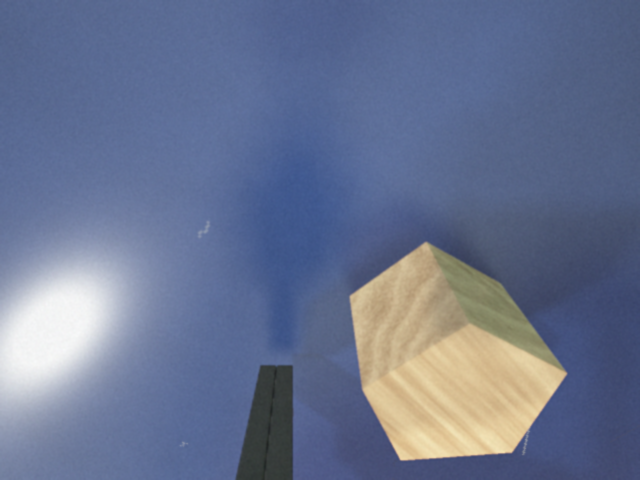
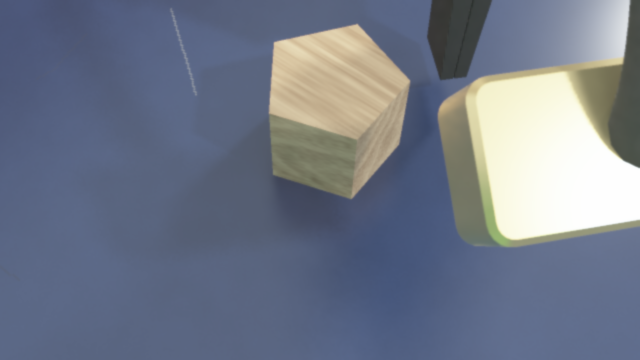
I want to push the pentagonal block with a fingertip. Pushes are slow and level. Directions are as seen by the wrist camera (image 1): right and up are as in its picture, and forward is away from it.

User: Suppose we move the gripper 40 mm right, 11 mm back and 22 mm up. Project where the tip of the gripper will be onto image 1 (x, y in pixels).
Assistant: (403, 332)

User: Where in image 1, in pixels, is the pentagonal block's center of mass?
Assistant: (440, 349)

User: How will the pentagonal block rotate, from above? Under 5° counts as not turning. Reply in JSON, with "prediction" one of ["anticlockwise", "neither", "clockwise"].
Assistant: {"prediction": "clockwise"}

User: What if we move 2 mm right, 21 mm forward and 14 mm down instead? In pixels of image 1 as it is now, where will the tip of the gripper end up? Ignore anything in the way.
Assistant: (287, 405)

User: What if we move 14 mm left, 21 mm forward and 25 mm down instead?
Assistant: (245, 433)
